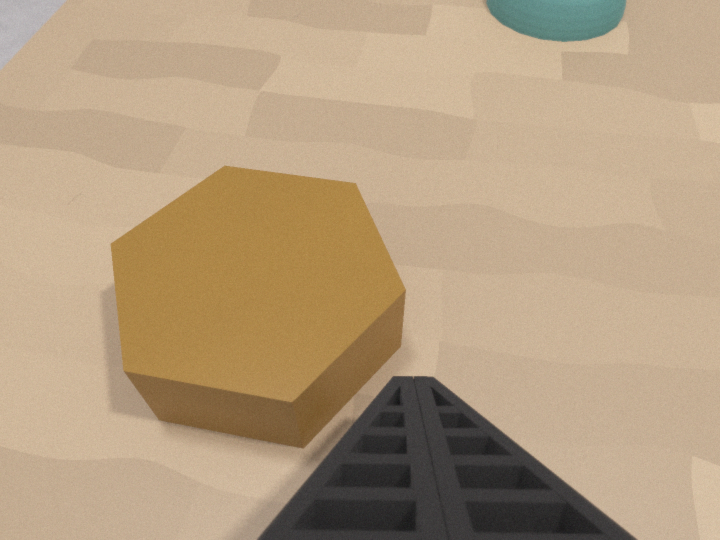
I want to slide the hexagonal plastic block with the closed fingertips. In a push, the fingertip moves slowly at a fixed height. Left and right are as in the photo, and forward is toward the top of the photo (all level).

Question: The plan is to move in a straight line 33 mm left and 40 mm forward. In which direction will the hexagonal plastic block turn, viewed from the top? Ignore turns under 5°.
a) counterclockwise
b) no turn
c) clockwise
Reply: a

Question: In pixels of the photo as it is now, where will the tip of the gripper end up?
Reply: (287, 271)
